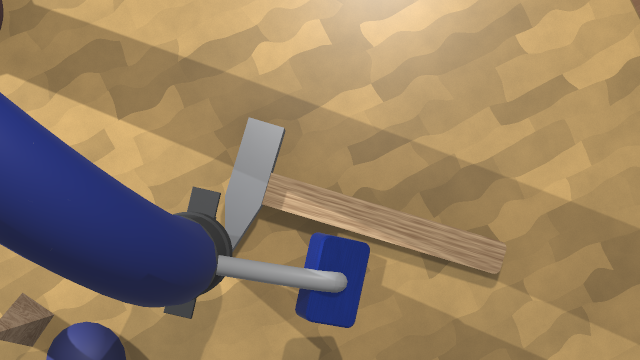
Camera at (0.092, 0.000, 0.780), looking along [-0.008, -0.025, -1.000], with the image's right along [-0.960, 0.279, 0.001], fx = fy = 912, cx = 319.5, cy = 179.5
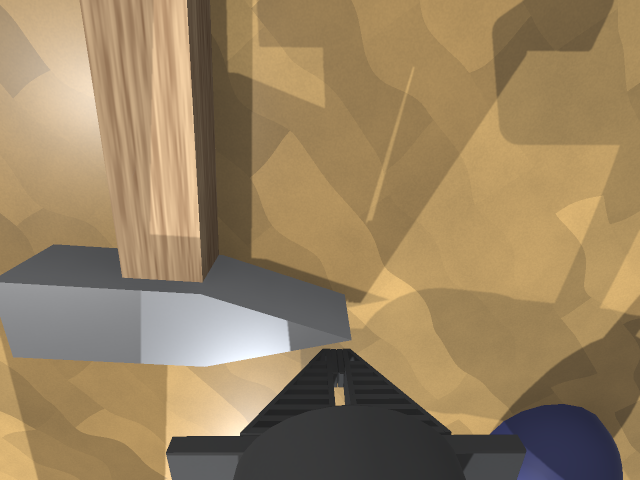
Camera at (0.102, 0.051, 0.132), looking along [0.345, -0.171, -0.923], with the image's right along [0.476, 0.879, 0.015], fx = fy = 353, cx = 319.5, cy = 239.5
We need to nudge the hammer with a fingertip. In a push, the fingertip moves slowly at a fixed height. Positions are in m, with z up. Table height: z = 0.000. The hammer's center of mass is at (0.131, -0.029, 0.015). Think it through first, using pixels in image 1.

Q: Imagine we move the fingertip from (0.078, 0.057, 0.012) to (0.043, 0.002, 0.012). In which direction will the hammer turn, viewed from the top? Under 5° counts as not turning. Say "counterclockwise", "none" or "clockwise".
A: Center of mass: (264, 183)
Path: (352, 263) to (375, 189)
Looking along the push, its line passes 0.090 m right of the center of mass.
Pushing on the right turns it counterclockwise.
Answer: counterclockwise
